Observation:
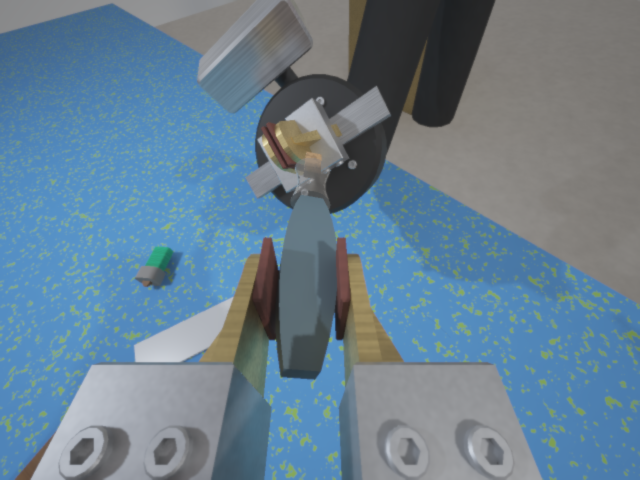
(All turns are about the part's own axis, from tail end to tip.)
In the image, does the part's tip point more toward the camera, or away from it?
Away

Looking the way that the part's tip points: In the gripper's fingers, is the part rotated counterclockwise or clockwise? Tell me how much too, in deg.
Clockwise, 12 deg
